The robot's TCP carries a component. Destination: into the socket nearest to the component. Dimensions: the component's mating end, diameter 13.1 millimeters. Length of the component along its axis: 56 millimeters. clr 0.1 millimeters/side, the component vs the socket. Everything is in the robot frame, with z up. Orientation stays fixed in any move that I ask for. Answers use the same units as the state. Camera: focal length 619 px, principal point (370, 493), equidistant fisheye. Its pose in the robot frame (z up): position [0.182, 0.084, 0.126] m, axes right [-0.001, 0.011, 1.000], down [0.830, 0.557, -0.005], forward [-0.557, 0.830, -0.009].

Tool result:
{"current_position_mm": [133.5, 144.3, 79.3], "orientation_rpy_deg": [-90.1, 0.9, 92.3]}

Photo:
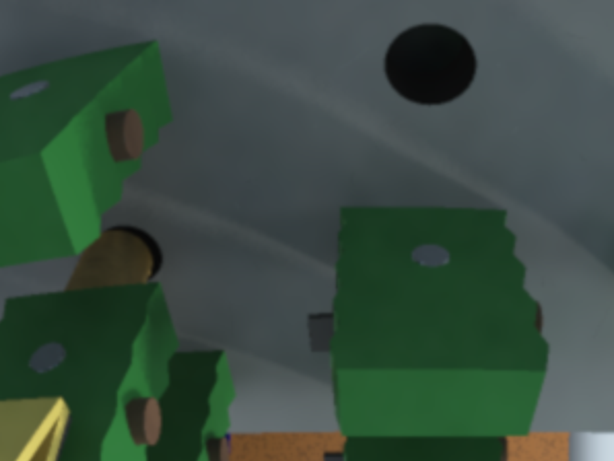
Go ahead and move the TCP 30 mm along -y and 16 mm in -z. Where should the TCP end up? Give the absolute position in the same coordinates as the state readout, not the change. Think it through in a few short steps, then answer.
Now at [133.5, 144.3, 79.3]
Move by [0.0, -30.0, -16.0]
x: 133.5 + 0.0 = 133.5
y: 144.3 - 30.0 = 114.3
z: 79.3 - 16.0 = 63.3
Final answer: [133.5, 114.3, 63.3]
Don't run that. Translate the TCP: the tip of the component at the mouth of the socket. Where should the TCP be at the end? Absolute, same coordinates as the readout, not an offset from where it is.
[133.1, 144.3, 81.0]
